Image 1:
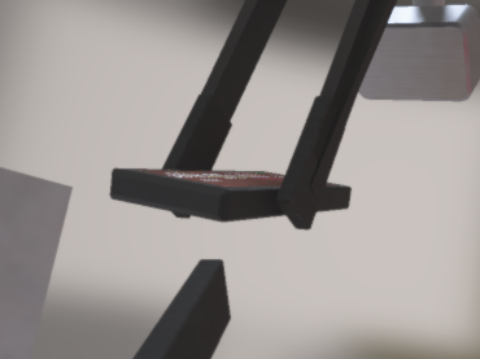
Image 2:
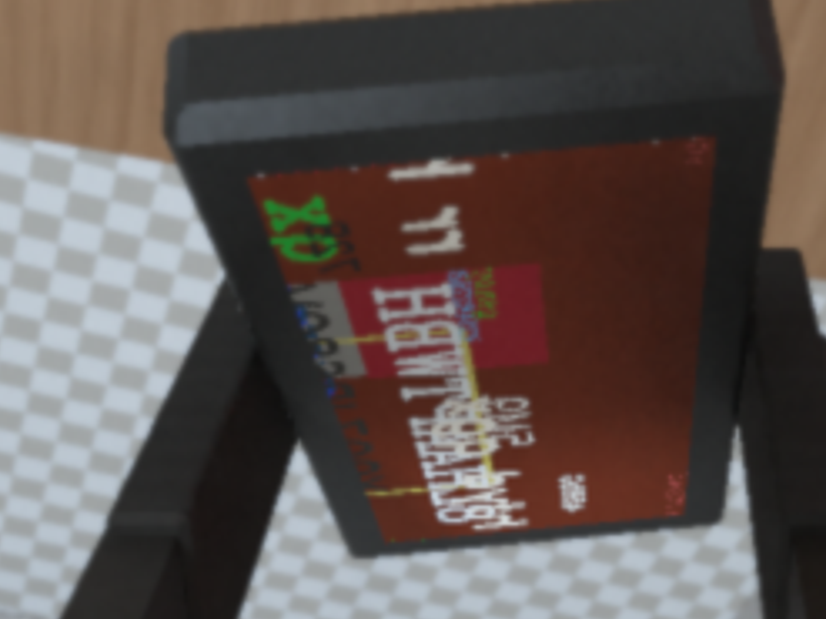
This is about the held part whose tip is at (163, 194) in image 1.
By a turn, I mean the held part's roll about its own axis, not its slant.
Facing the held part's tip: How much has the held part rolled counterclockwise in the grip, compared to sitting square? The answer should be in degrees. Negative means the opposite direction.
-6
